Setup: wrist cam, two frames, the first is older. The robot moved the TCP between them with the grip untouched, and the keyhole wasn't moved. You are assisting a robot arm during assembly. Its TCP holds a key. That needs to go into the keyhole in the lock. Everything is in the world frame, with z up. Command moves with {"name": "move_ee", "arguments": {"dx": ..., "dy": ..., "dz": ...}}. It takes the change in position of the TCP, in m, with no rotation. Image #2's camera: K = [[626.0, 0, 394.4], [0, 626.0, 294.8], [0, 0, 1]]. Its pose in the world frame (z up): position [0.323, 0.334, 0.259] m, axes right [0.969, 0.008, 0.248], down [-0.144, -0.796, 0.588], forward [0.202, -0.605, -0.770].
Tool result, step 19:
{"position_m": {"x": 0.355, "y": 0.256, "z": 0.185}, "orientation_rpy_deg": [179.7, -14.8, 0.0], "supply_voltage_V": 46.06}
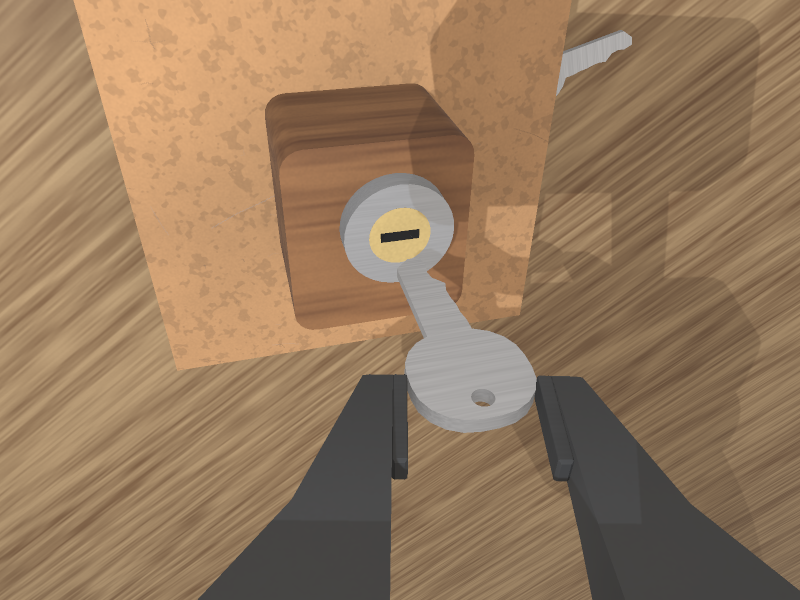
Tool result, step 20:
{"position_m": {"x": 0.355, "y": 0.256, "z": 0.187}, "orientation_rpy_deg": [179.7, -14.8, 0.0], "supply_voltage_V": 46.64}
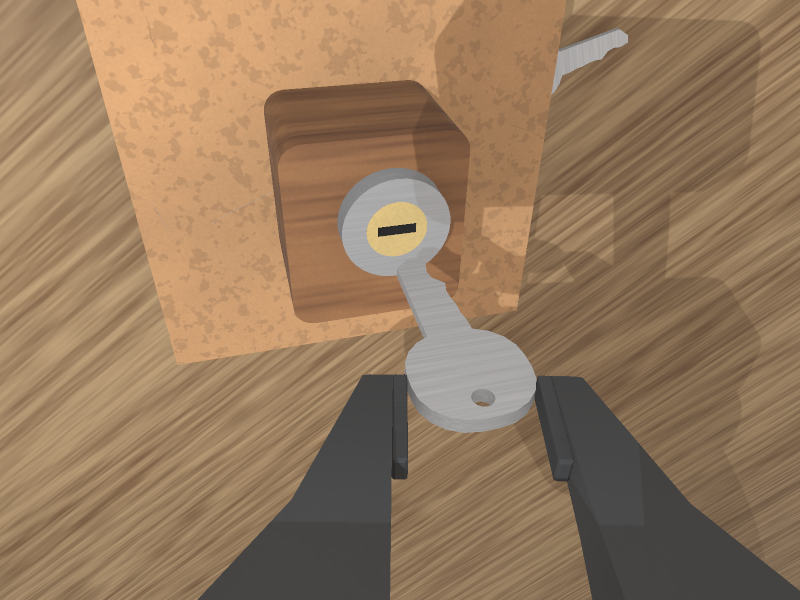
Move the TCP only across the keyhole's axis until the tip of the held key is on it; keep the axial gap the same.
{"name": "move_ee", "arguments": {"dx": 0.000, "dy": 0.000, "dz": 0.000}}
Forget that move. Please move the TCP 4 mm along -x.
{"name": "move_ee", "arguments": {"dx": -0.004, "dy": 0.000, "dz": 0.000}}
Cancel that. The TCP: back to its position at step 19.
{"name": "move_ee", "arguments": {"dx": 0.000, "dy": 0.000, "dz": -0.002}}
